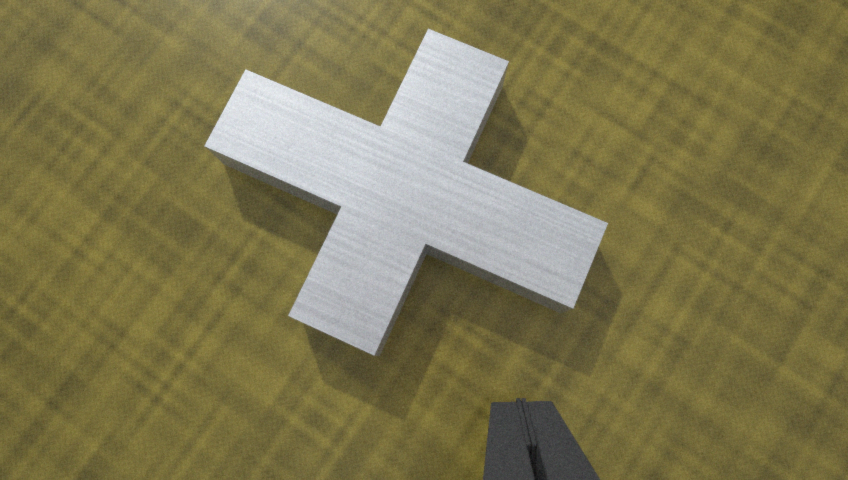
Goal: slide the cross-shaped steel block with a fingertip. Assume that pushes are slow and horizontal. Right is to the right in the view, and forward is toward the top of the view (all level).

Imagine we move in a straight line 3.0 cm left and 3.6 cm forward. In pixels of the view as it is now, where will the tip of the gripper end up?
(378, 254)

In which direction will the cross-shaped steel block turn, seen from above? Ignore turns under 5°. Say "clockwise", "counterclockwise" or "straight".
clockwise
